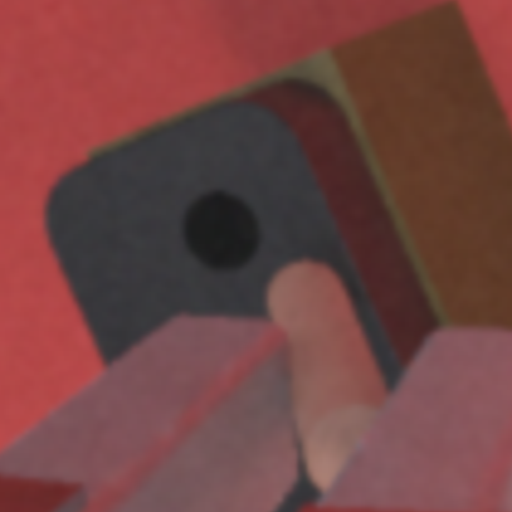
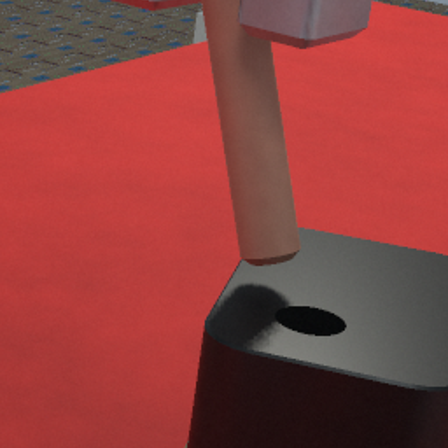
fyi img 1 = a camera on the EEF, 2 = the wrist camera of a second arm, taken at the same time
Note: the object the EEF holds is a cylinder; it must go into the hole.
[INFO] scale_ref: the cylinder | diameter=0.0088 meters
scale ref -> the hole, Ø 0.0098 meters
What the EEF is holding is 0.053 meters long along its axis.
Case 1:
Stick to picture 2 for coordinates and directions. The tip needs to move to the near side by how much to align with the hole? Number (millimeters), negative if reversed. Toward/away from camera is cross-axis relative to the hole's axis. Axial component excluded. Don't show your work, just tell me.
11
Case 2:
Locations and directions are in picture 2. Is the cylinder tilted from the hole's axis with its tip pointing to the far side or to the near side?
Near side
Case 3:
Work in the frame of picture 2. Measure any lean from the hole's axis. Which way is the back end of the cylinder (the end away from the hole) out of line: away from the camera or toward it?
Away from the camera
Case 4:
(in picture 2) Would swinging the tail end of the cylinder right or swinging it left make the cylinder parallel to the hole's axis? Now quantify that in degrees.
Right, 17 degrees
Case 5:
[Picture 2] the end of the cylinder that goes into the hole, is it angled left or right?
right
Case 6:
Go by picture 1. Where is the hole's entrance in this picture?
[221, 231]
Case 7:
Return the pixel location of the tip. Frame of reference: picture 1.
[305, 296]
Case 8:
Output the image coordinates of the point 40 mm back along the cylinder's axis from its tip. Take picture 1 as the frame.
[342, 408]
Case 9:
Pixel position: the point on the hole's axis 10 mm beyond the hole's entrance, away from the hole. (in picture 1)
[193, 250]
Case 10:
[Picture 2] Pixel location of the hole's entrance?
[310, 320]
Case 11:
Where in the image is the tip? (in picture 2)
[271, 260]
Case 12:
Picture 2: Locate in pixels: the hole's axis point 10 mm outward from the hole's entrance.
[322, 253]
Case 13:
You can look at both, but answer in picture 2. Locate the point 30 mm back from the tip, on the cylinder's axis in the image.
[240, 54]
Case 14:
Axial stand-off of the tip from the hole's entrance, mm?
4 mm
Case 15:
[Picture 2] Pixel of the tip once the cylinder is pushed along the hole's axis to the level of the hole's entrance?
[267, 283]
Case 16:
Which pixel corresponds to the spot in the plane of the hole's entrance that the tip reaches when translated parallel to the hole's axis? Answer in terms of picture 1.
[313, 288]
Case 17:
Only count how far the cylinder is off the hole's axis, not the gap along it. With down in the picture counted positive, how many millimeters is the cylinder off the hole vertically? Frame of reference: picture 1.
6 mm
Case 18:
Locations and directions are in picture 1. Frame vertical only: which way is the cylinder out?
Toward the bottom
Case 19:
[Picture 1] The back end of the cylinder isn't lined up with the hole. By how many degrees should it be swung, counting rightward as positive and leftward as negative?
-20°
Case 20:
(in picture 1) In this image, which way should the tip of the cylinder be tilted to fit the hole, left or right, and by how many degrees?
Right, 20 degrees
